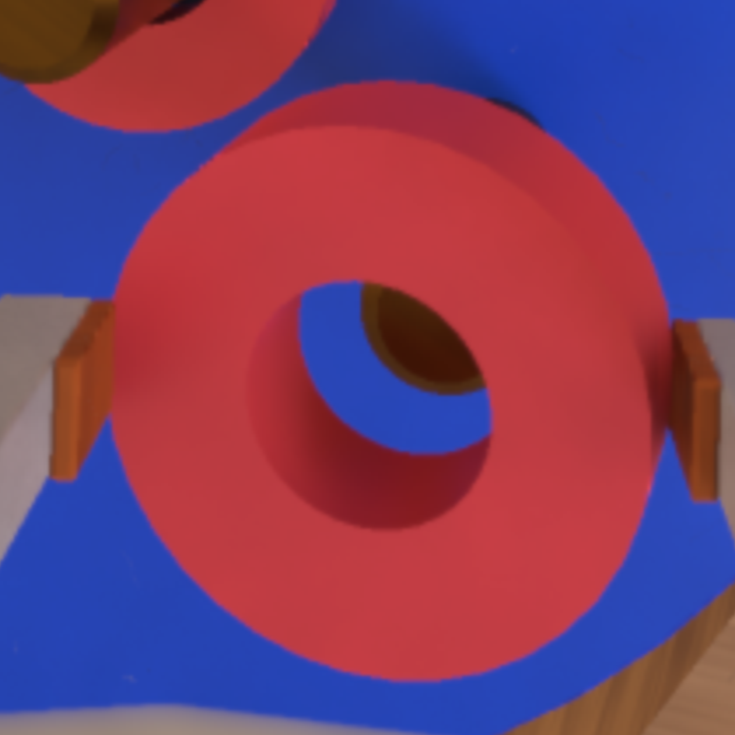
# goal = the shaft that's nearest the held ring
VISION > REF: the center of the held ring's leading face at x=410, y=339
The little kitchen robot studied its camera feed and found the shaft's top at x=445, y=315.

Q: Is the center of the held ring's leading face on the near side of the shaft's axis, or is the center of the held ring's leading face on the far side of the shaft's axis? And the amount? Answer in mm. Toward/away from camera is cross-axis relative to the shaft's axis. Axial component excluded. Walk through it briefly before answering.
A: Leading end at x=410, y=339, shaft at x=445, y=315
Gap along the axis ≈ 13.0 mm
Pushed straight on, it lands at x=427, y=287
Its miss has a component of 21.4 px to the near side
Scale that way ≈ 10.22 px/mm
Offset = 21.4 / 10.22 = 2.1 mm
Answer: 2.1 mm to the near side
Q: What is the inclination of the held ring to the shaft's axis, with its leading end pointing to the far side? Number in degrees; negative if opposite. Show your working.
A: If it were straight, the held ring would be seen about 22° from end-on
It's seen about 30° from end-on
Its tail end leans 30 - 22 = 8° to the far side, so its leading end points to the near side
Answer: -8
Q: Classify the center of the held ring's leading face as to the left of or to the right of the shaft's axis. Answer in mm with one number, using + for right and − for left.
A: -2.4
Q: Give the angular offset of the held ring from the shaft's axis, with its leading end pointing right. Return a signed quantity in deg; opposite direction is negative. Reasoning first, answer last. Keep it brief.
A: Leading end at x=410, y=339
10 mm back along its center line: x=375, y=392
If it were straight, that would be at x=395, y=385
The difference has a component of 17.2 px left
At about 12.09 px/mm, that's 17.2 / 12.09 = 1.4 mm
Its tail end leans asin(1.4 / 10) = 8° that way, so its leading end points right
Answer: +8
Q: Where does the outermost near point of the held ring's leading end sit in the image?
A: x=479, y=96
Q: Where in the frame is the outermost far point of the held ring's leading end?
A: x=345, y=569
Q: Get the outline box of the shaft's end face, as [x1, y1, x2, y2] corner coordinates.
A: [377, 247, 513, 383]
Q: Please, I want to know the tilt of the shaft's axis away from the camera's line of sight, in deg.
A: 21
